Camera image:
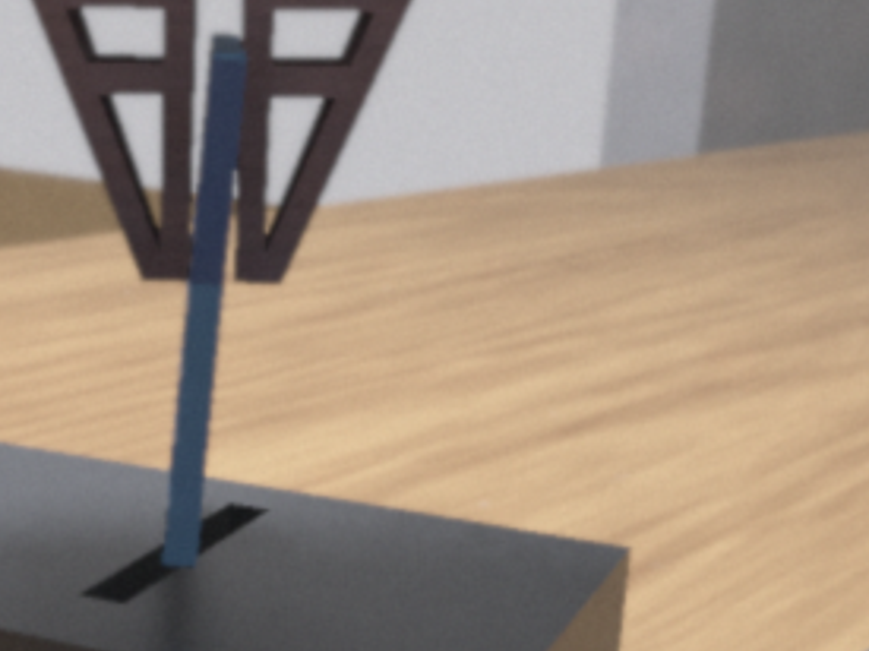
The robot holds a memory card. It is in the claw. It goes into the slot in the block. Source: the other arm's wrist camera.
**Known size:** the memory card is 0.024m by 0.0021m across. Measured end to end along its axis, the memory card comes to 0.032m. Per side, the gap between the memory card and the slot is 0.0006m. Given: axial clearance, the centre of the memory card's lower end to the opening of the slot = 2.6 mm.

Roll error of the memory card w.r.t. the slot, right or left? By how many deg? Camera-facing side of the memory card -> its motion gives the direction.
Right, 24°
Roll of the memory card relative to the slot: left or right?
Right
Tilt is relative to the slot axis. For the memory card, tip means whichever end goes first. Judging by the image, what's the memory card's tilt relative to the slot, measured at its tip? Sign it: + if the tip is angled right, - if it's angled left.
-3°
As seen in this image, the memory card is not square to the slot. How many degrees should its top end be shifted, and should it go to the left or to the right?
3 degrees, to the left
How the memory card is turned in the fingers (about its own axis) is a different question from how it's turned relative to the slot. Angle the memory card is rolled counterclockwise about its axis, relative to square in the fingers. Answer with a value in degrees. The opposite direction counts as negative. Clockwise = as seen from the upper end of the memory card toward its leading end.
1
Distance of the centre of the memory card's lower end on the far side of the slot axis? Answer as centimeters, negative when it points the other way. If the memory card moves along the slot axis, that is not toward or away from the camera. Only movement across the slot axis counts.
0.01
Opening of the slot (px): (181, 549)
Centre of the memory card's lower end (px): (181, 512)
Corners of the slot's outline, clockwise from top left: (77, 595), (230, 502), (270, 509), (123, 604)
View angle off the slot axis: 72°
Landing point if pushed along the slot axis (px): (179, 548)
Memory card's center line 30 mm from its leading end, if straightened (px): (203, 72)
